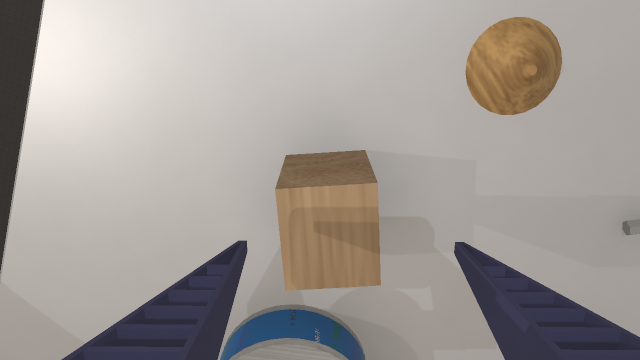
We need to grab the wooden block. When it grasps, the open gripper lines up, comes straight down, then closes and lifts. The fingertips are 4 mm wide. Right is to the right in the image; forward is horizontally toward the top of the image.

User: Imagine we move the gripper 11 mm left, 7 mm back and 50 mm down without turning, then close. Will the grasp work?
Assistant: Yes.

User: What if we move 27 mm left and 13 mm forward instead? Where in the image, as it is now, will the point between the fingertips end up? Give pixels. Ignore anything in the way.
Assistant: (270, 210)

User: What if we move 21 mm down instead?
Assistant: (347, 223)
